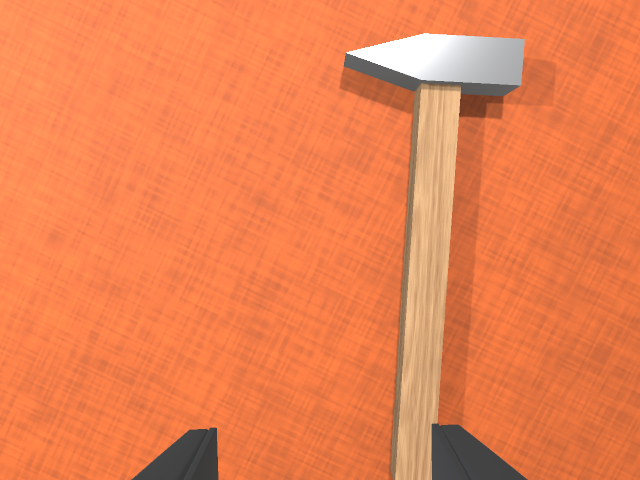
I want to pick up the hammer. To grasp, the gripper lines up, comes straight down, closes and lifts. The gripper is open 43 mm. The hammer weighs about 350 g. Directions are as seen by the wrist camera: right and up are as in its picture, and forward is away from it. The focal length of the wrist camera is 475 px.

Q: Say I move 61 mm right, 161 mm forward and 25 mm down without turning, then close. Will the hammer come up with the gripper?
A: No.
